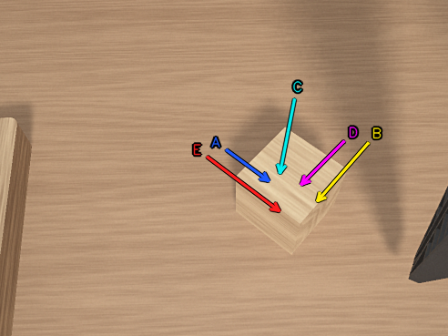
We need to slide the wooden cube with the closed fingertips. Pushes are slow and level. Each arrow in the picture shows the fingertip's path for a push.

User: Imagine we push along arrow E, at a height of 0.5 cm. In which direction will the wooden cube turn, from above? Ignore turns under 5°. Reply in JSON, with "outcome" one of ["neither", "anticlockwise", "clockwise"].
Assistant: {"outcome": "anticlockwise"}
